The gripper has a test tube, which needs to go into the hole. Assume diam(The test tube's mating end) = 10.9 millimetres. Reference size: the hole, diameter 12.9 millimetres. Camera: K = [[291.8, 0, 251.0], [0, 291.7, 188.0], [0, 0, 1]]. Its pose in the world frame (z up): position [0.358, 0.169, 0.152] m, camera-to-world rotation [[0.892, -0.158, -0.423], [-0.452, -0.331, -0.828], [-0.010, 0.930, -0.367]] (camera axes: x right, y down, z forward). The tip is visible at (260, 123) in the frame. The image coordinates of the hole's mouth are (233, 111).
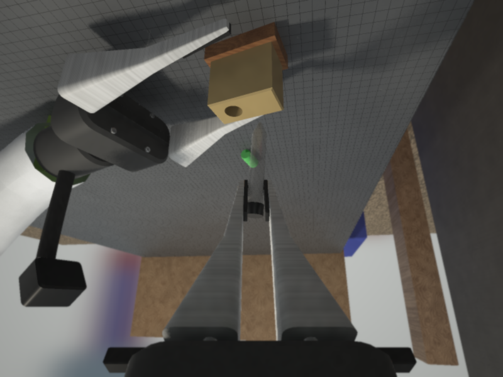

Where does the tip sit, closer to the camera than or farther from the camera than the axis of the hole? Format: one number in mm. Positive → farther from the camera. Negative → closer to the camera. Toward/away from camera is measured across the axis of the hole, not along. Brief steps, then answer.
Tip at (260, 123), hole at (233, 111)
Gap along the axis ≈ 0.2 mm
Pushed straight in, it lands at (260, 122)
Its miss has a component of 10.9 px farther from the camera
Scale that way ≈ 0.81 px/mm
Offset = 10.9 / 0.81 = 13.5 mm
Final answer: 13.5
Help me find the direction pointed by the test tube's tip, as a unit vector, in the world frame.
[0.07, 0.01, -1.00]
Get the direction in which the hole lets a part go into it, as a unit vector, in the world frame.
[0.00, 0.00, -1.00]
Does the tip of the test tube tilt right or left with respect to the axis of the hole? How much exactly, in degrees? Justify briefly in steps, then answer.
Tip at (260, 123)
50 mm back along its center line: (255, 185)
If it were straight, that would be at (260, 184)
The difference has a component of 4.2 px left
At about 1.43 px/mm, that's 4.2 / 1.43 = 2.9 mm
Its rear end leans asin(2.9 / 50) = 3° that way, so its tip points right
Final answer: Right, 3°
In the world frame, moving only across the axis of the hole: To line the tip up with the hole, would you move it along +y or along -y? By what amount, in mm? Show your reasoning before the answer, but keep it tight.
Move right ≈ -19.7 mm, along [0.88, -0.47, 0.00]
Move farther from the camera ≈ -13.5 mm, along [-0.47, -0.88, 0.00]
y: -19.7 × -0.47 + -13.5 × -0.88 = 21.1 mm
Final answer: +y, 21.1 mm
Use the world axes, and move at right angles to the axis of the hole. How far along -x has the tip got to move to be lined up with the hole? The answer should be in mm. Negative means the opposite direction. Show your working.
Move right ≈ -19.7 mm, along [0.88, -0.47, 0.00]
Move farther from the camera ≈ -13.5 mm, along [-0.47, -0.88, 0.00]
x: -19.7 × 0.88 + -13.5 × -0.47 = -11.0 mm
Final answer: 11.0
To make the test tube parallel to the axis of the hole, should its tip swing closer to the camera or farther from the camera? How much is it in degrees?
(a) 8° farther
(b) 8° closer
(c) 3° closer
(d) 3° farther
d
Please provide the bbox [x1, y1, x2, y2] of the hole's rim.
[224, 105, 242, 116]
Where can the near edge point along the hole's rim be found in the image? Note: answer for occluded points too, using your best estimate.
(233, 105)
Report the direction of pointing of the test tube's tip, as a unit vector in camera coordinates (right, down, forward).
[0.07, -0.94, 0.32]
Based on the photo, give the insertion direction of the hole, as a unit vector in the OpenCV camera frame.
[0.01, -0.93, 0.37]
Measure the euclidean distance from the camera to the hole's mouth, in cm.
21.6 cm
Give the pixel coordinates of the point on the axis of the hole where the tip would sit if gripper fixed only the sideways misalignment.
(233, 111)
